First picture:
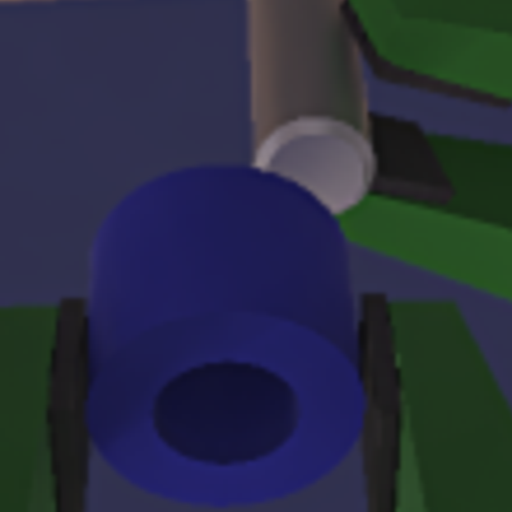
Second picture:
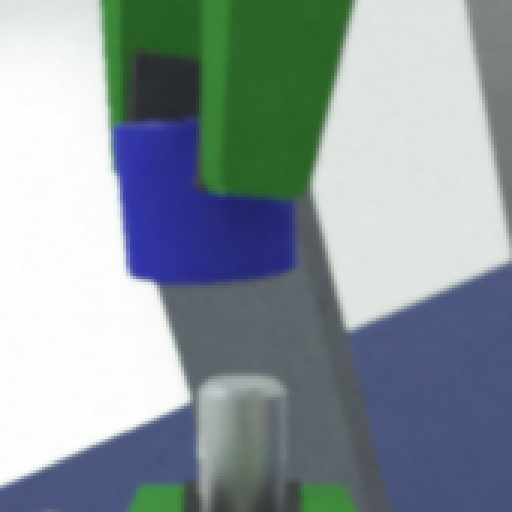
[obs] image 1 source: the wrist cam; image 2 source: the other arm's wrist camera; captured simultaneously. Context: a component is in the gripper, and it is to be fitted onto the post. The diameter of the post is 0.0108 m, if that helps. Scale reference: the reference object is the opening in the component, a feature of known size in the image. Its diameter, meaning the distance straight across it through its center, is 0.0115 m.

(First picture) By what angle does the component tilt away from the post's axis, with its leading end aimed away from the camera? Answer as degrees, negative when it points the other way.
-4
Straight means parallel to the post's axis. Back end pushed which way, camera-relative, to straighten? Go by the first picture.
Toward the camera.
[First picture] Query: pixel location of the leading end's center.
(219, 264)
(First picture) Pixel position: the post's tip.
(314, 175)
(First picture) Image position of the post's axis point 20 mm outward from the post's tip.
(326, 316)
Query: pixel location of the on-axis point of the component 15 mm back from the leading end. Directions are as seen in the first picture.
(225, 391)
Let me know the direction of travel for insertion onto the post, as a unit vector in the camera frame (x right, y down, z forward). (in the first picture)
[-0.03, -0.69, 0.72]
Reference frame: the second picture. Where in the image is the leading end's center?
(211, 270)
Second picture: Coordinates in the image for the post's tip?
(242, 381)
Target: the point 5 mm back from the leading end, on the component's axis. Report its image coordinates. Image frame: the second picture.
(208, 229)
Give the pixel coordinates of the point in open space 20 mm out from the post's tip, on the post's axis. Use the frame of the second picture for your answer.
(242, 212)
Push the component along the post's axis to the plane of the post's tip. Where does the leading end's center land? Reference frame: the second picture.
(212, 370)
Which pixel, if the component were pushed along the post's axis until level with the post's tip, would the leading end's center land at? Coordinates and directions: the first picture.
(218, 179)
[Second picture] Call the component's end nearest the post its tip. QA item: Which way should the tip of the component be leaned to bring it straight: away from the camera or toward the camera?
The tip should be leaned 3° toward the camera.
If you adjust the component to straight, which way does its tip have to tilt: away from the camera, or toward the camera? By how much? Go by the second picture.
Toward the camera, 3 degrees
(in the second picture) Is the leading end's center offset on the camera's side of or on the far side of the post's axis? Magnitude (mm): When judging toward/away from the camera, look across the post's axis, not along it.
Far side, 7.7 mm
